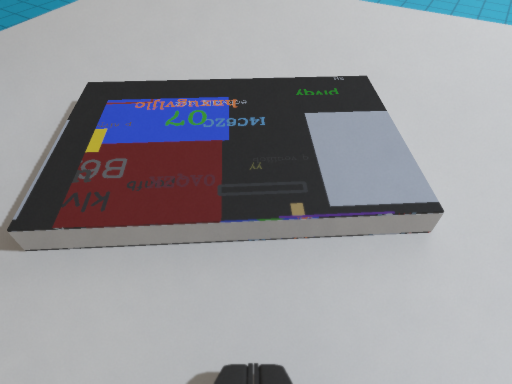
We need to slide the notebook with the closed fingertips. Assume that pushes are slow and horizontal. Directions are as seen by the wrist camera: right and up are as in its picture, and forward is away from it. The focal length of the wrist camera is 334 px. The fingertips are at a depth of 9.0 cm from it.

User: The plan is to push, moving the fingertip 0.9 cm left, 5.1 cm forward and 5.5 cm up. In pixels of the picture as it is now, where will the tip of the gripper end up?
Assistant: (233, 175)

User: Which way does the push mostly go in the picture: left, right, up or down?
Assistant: up

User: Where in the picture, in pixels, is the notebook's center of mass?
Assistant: (231, 145)

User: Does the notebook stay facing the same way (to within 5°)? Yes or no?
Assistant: Yes

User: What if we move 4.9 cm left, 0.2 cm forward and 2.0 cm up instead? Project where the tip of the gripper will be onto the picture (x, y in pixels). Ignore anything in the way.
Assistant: (72, 294)
